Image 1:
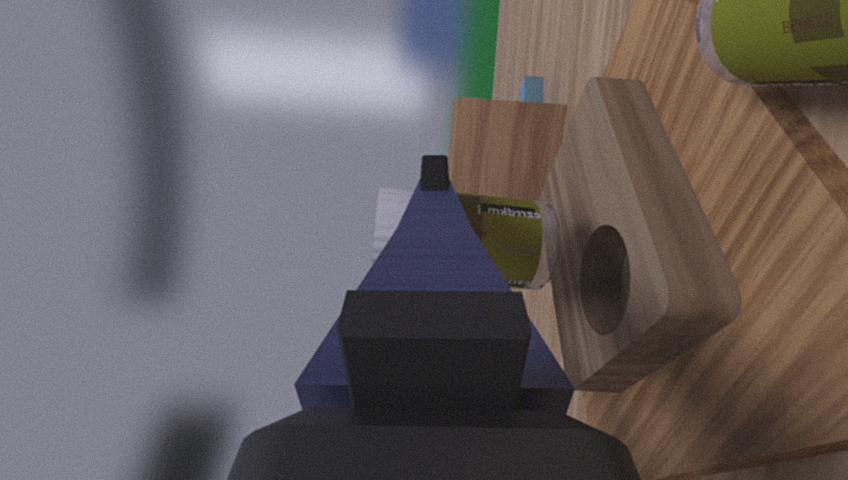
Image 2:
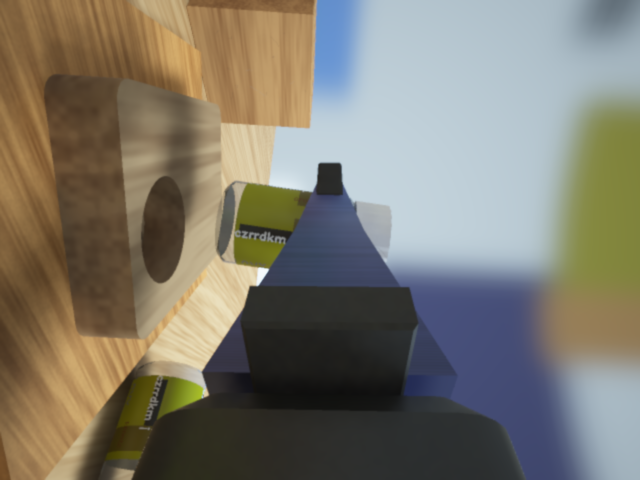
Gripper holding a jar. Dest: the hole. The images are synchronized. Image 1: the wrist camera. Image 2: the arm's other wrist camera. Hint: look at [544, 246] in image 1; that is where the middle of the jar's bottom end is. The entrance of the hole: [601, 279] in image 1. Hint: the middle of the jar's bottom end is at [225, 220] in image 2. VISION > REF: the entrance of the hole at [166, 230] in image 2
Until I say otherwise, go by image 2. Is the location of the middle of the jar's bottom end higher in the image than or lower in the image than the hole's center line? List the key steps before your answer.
Leading end at [225, 220], hole at [166, 230]
Gap along the axis ≈ 16.7 mm
Pushed straight in, it lands at [179, 218]
Its miss has a component of 12.6 px toward the top of the picture
Scale that way ≈ 2.87 px/mm
Offset = 12.6 / 2.87 = 4.4 mm
Final answer: Higher
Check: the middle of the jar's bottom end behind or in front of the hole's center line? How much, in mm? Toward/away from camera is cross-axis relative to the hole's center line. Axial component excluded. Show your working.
Image 2: leading end at [225, 220], hole at [166, 230]
Image 1: leading end at [544, 246], hole at [601, 279]
Let g be the gap along the axis, d the offset away from image 2's camera, and s the offset downward in image 2
s ≈ -4.4 mm
In image 2 it looks 19.9 mm out along the axis: 0.93 g + 0.37 d + 0.01 s = 19.9
In image 1 it looks -10.0 mm across the axis (down is positive): -0.96 d - 0.29 s = -10.0
Solving: g = 16.8 mm, d = 11.7 mm
Final answer: Behind, 11.7 mm
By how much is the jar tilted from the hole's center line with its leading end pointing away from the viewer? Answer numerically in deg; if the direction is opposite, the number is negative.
0
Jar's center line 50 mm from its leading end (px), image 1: [399, 232]
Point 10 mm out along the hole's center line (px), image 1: [570, 277]
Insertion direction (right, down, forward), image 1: [1.00, 0.07, 0.01]
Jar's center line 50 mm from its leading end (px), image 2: [361, 241]
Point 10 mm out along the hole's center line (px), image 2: [196, 231]
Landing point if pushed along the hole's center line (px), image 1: [592, 249]
